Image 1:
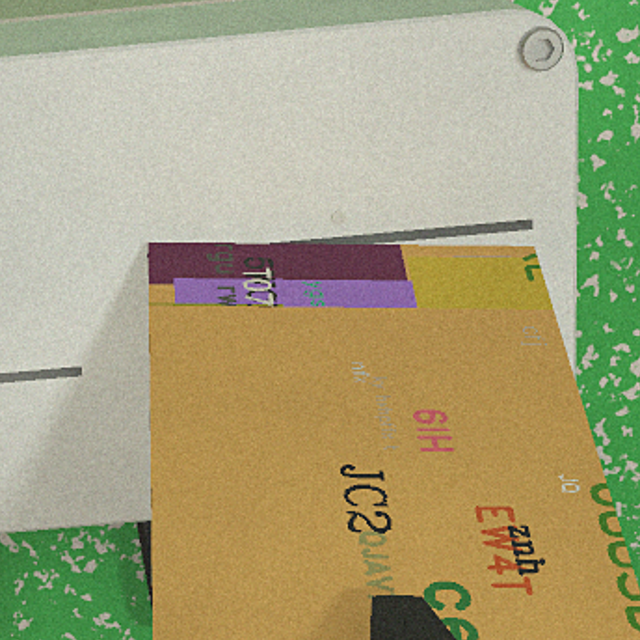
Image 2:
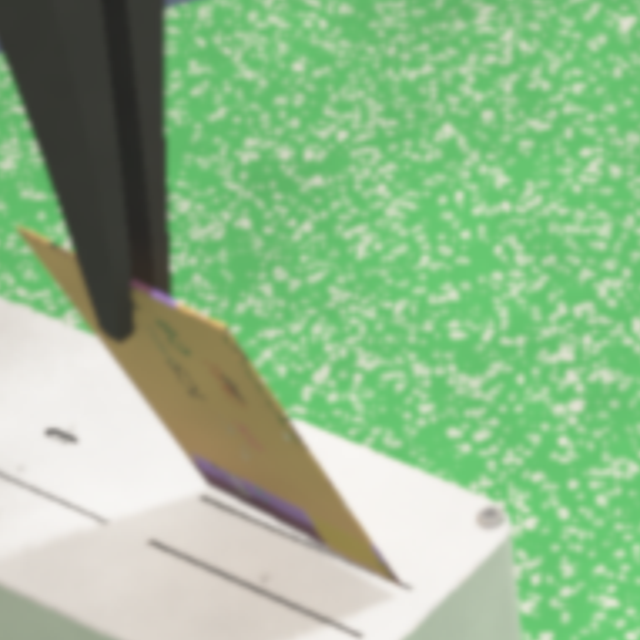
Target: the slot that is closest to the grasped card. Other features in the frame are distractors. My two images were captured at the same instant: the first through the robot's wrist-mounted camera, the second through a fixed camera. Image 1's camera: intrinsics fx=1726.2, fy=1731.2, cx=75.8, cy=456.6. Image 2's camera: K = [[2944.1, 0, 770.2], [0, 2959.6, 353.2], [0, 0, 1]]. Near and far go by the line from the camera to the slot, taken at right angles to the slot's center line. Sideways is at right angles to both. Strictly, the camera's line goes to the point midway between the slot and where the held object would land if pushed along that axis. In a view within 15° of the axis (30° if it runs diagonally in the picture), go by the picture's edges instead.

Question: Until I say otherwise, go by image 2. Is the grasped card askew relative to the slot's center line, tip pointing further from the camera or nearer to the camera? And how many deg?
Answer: Further, 12°
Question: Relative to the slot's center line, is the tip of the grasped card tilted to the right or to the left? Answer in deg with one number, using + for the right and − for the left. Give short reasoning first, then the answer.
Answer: Tip at (302, 533)
50 mm back along its center line: (200, 391)
If it were straight, that would be at (270, 332)
The difference has a component of 77.8 px to the left
At about 5.42 px/mm, that's 77.8 / 5.42 = 14.4 mm
Its back end leans asin(14.4 / 50) = 17° that way, so its tip points to the right
Answer: 17
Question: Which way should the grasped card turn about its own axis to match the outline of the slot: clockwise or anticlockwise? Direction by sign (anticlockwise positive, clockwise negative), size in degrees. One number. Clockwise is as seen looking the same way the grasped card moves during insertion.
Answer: 5
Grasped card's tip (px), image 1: (340, 245)
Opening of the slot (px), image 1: (339, 241)
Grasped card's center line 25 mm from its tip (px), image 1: (357, 355)
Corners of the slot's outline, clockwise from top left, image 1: (152, 253), (526, 219), (526, 230), (153, 263)
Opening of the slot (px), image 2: (304, 542)
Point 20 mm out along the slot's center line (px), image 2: (292, 465)
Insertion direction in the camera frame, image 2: [0.02, 0.79, 0.61]
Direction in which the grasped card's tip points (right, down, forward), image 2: [0.25, 0.57, 0.78]
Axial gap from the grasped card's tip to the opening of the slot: 2.3 mm
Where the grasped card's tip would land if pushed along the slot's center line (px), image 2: (303, 542)
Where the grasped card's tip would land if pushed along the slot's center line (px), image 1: (337, 242)
